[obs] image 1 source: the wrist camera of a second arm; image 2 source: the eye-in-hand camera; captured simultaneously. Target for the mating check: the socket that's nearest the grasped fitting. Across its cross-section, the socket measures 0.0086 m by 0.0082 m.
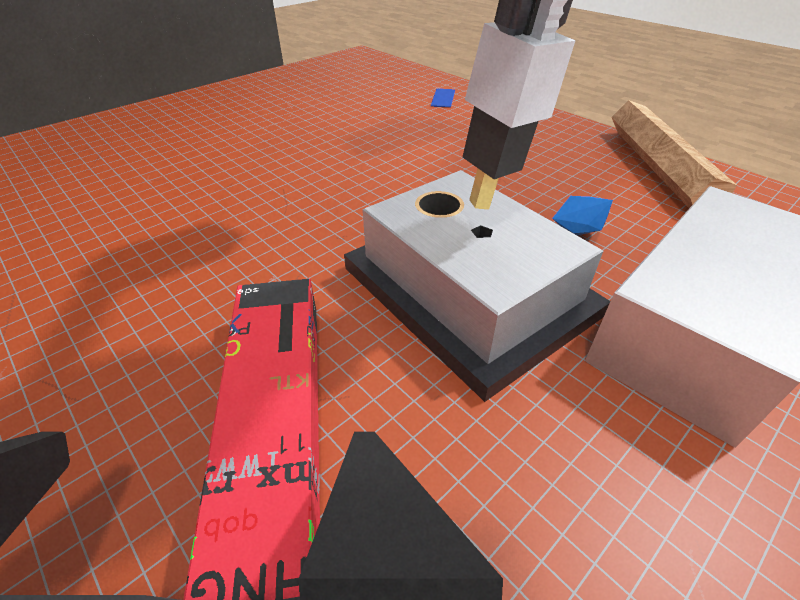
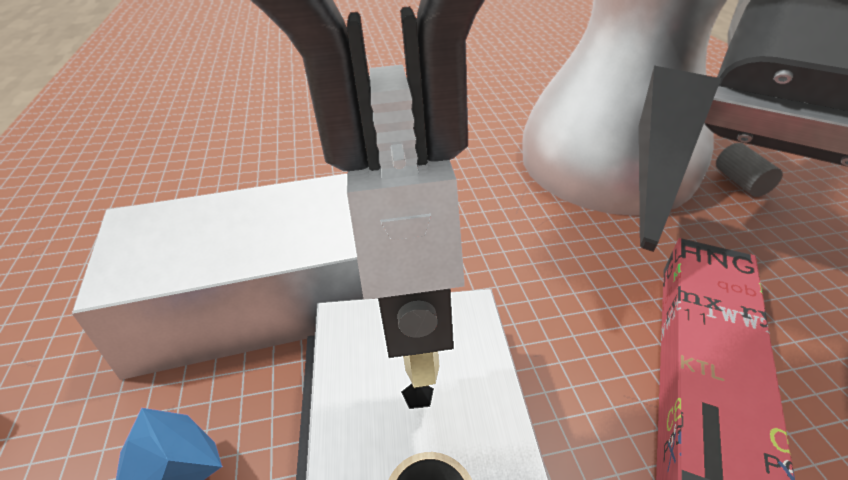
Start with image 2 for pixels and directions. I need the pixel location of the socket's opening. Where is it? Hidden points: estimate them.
x=418, y=394
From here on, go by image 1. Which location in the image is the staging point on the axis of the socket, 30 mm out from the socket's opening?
x=493, y=156
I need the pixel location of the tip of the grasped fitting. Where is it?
x=480, y=203
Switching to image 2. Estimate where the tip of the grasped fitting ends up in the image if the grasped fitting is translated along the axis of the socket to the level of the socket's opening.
x=422, y=400
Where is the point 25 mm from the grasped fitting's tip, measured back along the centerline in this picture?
x=413, y=295
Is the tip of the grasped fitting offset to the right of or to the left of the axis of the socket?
Right
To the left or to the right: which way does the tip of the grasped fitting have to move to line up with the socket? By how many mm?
1.2 mm left
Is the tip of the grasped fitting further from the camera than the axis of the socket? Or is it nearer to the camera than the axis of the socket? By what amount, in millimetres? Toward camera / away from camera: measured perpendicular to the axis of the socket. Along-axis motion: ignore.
1.7 mm nearer
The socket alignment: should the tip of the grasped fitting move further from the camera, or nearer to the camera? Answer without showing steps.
Further
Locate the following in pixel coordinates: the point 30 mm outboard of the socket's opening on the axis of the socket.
x=418, y=318
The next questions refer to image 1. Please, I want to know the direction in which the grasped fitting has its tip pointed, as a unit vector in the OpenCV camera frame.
[-0.11, 0.69, 0.71]
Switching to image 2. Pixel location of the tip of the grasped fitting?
x=423, y=374
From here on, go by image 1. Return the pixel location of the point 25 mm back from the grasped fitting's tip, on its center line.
x=499, y=137
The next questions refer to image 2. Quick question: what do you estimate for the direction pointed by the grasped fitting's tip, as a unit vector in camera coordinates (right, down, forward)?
[0.08, 0.81, 0.58]
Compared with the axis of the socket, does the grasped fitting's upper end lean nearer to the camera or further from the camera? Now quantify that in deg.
5° further
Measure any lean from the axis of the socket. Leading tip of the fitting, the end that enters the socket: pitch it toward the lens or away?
Away
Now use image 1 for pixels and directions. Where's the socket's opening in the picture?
x=482, y=231
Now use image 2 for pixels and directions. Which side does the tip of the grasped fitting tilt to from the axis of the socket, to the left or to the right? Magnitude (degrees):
5° right
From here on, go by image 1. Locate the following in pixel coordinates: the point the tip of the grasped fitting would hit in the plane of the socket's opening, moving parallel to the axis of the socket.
x=477, y=230
